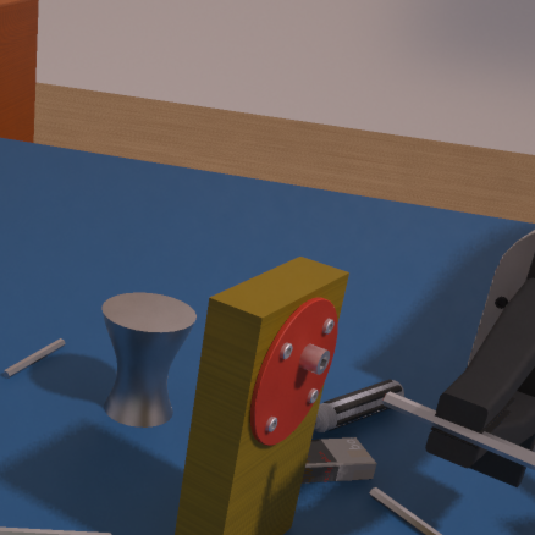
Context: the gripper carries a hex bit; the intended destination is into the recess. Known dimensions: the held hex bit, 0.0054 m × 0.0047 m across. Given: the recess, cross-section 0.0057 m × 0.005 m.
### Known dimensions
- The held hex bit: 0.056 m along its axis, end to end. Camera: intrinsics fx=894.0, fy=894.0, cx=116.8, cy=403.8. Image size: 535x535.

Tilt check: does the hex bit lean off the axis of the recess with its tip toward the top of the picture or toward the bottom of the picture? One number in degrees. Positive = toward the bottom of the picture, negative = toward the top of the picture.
-1
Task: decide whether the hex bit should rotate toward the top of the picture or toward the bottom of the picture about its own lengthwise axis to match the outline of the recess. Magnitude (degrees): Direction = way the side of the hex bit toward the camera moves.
Can't tell exactly from this view: somewhere between 11° up and 27° down. I'd look again from closer, or from another side.
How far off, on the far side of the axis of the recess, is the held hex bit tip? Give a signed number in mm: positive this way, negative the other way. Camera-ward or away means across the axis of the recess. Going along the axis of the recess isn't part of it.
-1.1
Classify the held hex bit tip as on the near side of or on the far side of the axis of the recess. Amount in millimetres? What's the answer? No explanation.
Near side, 1.1 mm
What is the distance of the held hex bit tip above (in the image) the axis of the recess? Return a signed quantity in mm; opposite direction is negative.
-3.5
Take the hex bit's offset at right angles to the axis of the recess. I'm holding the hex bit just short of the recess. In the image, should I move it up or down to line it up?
up
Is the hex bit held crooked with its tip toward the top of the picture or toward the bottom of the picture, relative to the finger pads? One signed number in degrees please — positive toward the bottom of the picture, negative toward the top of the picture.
-1
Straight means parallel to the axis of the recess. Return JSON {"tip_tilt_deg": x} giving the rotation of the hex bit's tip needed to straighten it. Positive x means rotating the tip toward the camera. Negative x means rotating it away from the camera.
{"tip_tilt_deg": 3}
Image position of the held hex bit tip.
[385, 397]
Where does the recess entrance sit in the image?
[323, 362]
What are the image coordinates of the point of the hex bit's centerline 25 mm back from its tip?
[450, 425]
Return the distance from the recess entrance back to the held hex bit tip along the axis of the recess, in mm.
27.5 mm
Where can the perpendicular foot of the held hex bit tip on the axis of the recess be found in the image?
[390, 389]
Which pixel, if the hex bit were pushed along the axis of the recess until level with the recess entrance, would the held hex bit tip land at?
[318, 370]
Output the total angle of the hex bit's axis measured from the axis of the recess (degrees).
3°
